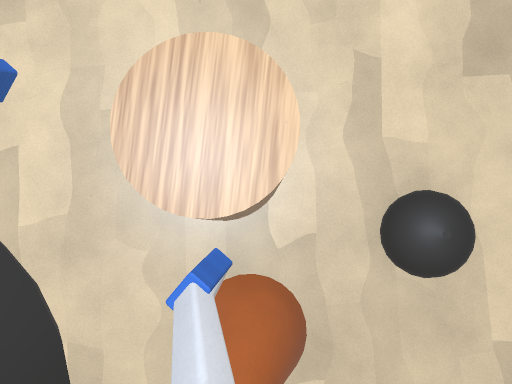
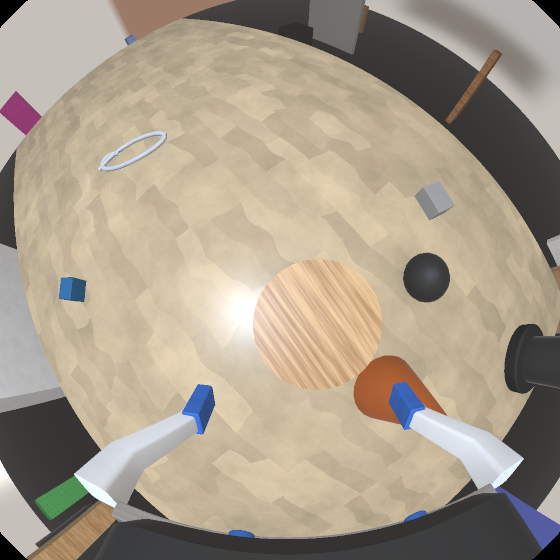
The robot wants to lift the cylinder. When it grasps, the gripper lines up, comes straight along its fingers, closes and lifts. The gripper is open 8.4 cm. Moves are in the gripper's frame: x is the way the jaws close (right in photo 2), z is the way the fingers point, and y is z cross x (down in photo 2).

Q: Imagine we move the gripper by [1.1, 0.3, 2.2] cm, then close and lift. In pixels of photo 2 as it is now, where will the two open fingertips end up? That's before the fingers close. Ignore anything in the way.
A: [245, 377] and [393, 373]

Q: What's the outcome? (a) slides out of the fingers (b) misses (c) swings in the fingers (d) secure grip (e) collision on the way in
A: a
